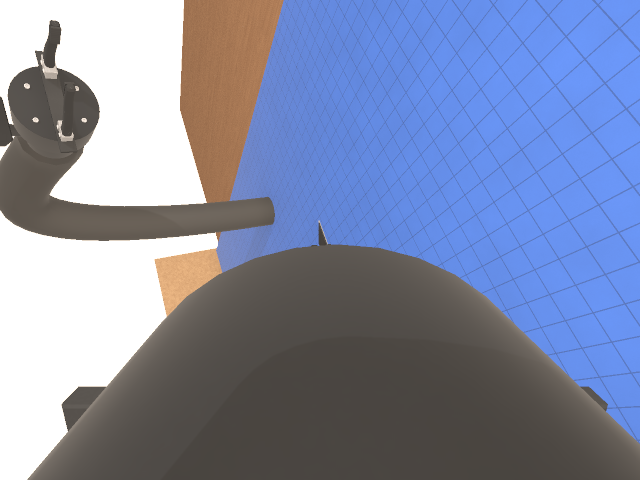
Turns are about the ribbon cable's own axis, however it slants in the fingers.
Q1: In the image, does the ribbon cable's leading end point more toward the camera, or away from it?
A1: Away
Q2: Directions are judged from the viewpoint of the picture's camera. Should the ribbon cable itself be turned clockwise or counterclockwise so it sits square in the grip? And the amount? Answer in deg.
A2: 19° clockwise
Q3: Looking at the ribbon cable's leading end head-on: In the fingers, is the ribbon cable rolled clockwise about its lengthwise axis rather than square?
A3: Yes
